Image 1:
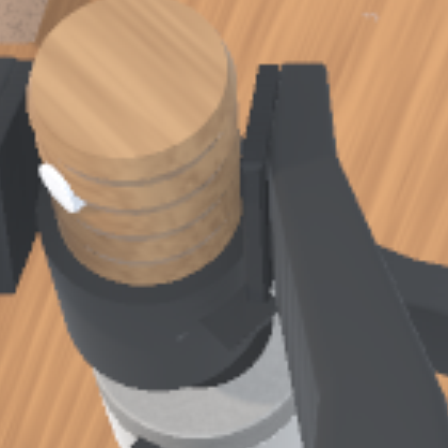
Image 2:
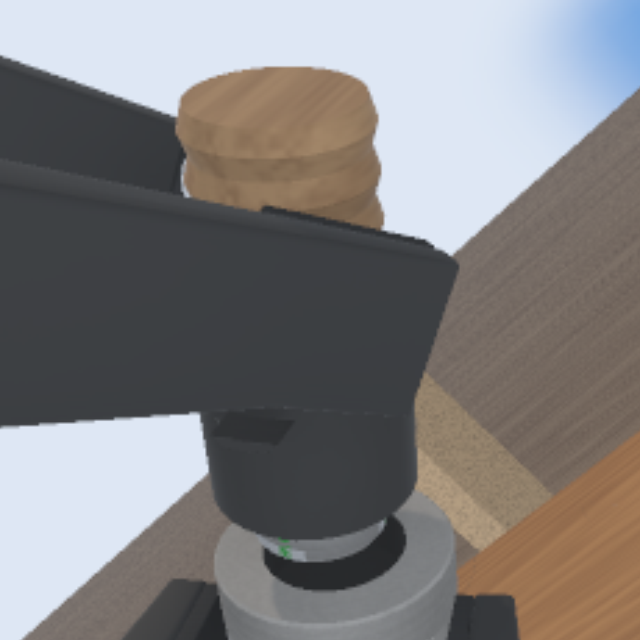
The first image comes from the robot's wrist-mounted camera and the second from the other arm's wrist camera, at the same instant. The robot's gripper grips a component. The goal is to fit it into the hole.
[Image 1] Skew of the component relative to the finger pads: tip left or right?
Left
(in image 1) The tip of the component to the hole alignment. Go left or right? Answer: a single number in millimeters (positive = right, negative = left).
4
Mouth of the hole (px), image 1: (203, 318)
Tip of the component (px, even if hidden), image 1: (169, 315)
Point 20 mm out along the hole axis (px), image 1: (191, 245)
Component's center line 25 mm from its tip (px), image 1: (153, 217)
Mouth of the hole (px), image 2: (334, 544)
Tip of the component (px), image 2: (320, 521)
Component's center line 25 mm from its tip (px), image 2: (301, 344)
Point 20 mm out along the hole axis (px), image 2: (316, 404)
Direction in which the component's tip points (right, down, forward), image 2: [0.00, 0.83, 0.56]
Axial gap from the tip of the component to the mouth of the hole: 1 mm
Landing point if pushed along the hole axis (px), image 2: (321, 526)
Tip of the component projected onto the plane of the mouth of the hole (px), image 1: (170, 317)
